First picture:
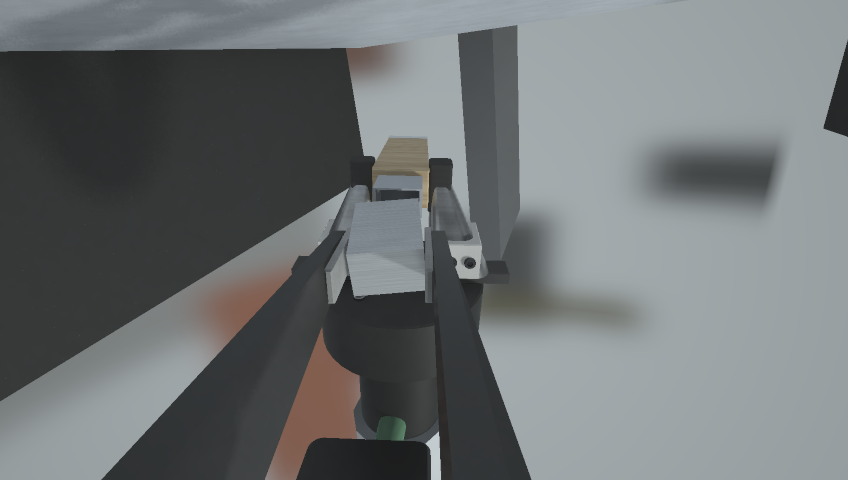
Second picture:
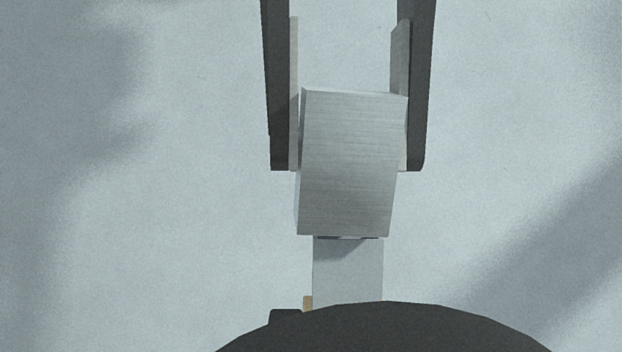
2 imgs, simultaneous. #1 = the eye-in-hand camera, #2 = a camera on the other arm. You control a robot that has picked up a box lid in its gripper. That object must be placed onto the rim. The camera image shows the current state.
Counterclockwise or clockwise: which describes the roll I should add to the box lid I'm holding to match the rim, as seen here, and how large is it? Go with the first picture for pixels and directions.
Clockwise, 5°.
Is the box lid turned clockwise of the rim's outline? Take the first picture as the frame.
No.
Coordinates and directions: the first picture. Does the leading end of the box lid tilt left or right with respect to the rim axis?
Left
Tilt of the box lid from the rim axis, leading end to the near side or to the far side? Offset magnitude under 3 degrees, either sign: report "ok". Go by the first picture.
Near side
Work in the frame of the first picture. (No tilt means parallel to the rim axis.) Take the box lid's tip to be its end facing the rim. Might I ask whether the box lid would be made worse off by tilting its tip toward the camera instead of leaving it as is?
Yes
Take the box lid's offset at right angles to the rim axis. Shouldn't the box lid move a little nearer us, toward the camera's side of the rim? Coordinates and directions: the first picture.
Yes
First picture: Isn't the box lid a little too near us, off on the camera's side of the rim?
No
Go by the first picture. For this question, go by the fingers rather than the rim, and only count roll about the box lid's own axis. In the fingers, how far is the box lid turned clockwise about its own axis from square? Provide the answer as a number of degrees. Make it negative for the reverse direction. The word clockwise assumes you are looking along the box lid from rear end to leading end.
-3
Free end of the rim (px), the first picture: (397, 203)
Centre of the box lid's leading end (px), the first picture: (389, 219)
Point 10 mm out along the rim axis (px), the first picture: (395, 211)
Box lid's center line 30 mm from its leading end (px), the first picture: (387, 269)
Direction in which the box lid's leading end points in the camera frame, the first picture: [-0.06, -0.53, 0.85]
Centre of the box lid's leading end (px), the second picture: (337, 224)
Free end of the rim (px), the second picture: (346, 234)
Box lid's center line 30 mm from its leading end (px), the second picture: (350, 99)
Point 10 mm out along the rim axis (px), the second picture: (347, 195)
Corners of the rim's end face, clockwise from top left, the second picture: (312, 228), (376, 229), (384, 239), (313, 239)
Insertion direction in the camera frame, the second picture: [-0.01, 0.99, 0.11]
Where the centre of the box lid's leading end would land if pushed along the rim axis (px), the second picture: (337, 239)
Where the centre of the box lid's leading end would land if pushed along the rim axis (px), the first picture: (390, 215)
